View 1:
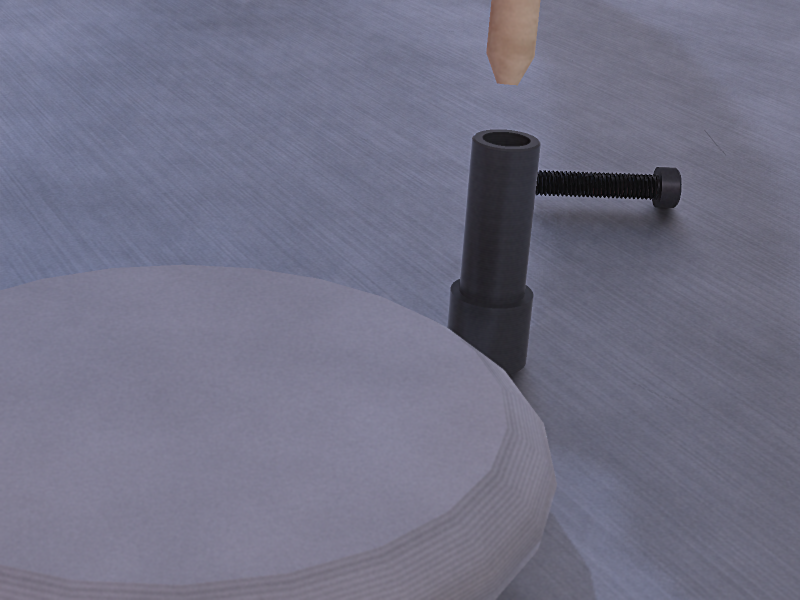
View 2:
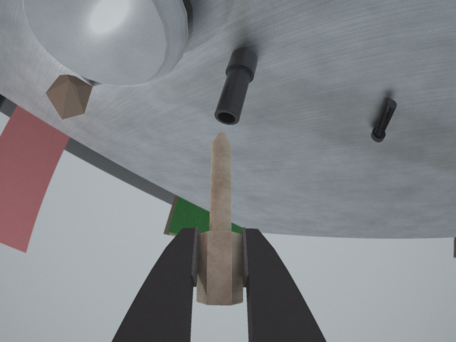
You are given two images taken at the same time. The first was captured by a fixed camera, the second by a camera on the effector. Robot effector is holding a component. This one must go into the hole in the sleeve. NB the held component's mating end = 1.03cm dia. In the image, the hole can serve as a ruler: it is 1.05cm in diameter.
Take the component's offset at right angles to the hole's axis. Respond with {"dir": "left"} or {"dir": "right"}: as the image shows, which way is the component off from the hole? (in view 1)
{"dir": "left"}
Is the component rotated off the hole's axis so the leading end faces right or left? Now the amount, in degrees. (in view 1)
0°
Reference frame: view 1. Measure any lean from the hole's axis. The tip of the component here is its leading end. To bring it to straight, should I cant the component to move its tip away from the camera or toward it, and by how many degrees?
Tip away from the camera, 13°
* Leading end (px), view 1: (507, 84)
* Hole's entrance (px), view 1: (506, 139)
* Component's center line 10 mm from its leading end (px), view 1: (512, 36)
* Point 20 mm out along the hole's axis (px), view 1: (515, 47)
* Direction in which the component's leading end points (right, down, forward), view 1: [-0.09, 0.98, 0.18]
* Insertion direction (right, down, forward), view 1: [-0.06, 0.91, 0.41]
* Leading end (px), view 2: (221, 134)
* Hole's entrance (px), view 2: (226, 118)
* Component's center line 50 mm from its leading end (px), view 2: (220, 225)
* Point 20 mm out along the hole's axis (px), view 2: (217, 147)
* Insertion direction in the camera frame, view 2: [0.24, -0.90, 0.36]
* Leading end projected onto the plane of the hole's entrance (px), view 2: (226, 117)
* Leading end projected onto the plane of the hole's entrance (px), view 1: (502, 138)
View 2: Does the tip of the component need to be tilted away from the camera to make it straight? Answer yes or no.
no
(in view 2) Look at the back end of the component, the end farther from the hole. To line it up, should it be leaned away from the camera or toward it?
Away
